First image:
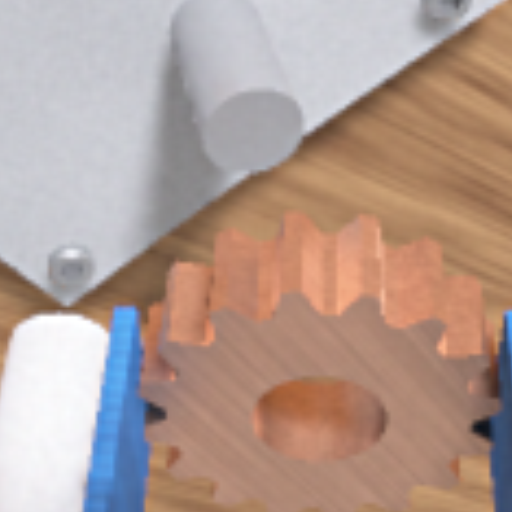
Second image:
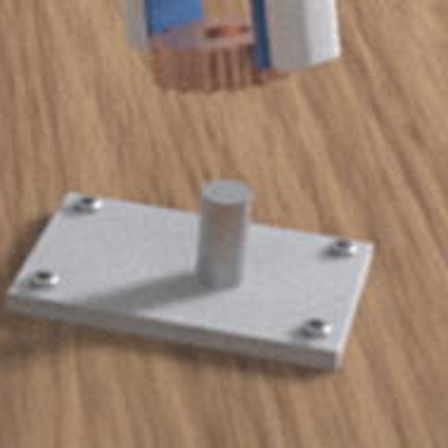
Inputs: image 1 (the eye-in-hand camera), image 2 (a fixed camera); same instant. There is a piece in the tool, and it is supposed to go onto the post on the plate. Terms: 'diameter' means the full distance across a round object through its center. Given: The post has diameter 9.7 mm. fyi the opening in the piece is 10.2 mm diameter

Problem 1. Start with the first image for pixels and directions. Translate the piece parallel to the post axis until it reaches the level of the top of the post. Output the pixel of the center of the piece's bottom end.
x=251, y=151

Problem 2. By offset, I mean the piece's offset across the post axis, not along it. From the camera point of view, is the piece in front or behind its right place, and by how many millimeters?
Behind, 2.1 mm

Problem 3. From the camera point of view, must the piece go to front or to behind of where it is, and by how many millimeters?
To front, 2.1 mm

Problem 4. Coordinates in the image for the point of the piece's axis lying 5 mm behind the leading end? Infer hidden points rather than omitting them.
x=319, y=389

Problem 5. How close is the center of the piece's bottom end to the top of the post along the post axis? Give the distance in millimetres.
25.3 mm

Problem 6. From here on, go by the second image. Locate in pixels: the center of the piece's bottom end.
x=228, y=73

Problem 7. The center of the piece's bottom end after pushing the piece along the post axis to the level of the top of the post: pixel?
x=217, y=194

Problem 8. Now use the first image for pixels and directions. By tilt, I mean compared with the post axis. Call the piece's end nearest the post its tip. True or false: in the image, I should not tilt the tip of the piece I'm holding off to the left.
False

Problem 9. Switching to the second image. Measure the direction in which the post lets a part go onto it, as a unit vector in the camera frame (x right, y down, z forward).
[-0.07, 0.86, 0.50]

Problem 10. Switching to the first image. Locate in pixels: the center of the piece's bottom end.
x=320, y=341

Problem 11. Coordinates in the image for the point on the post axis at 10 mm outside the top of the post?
x=278, y=199

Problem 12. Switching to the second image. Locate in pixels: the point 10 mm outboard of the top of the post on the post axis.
x=231, y=145

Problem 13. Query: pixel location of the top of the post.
x=227, y=191

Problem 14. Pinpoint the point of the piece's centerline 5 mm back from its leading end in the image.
x=225, y=47

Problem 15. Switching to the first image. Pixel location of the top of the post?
x=253, y=132

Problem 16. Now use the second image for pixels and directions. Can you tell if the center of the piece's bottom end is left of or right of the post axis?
Left

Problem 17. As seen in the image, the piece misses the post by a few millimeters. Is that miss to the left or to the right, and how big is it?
To the left, 1.7 mm
